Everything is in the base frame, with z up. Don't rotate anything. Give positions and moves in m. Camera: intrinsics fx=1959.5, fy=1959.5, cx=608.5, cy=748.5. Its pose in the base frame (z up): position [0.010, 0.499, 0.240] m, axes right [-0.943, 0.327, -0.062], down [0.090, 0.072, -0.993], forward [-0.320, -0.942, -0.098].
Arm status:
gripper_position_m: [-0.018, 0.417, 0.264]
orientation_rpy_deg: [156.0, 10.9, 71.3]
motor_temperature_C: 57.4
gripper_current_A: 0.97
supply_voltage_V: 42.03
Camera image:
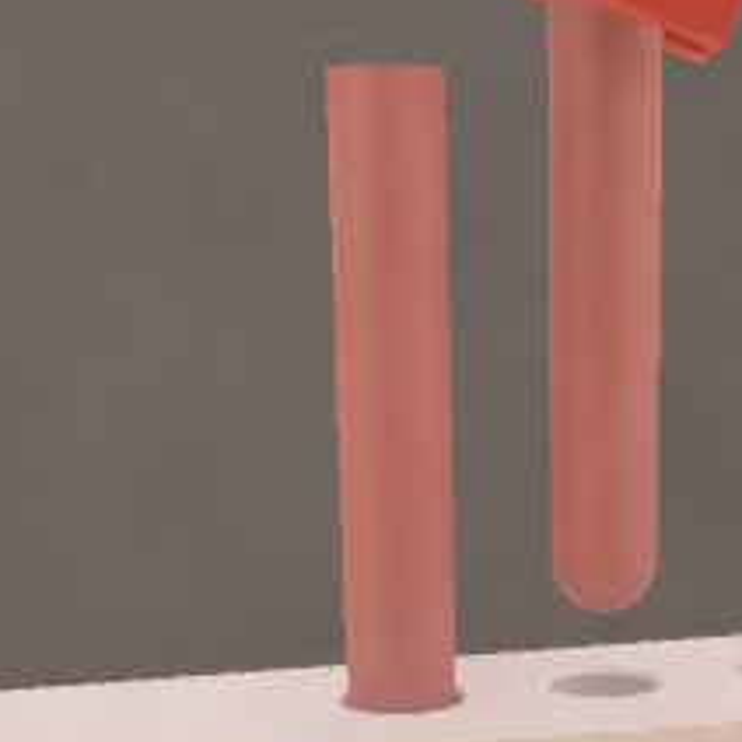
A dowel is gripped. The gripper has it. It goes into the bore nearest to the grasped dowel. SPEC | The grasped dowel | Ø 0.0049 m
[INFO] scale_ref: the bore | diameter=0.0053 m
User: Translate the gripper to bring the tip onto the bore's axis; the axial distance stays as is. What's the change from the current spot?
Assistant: [0.000, 0.000, 0.000]

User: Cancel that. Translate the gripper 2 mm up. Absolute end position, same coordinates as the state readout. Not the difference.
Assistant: [-0.018, 0.417, 0.266]
